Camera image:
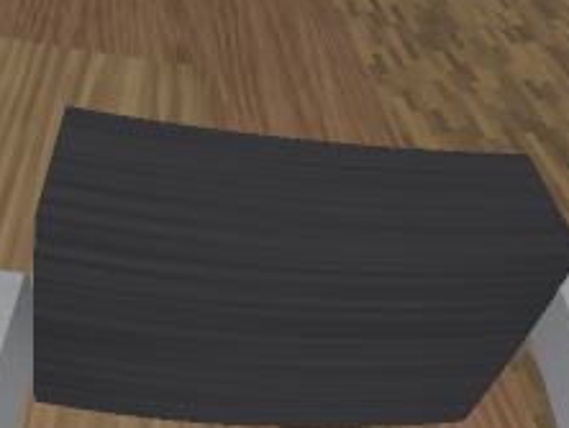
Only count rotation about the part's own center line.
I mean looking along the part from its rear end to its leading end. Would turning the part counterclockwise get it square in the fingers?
Yes
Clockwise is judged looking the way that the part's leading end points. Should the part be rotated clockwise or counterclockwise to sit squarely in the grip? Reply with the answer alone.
Counterclockwise
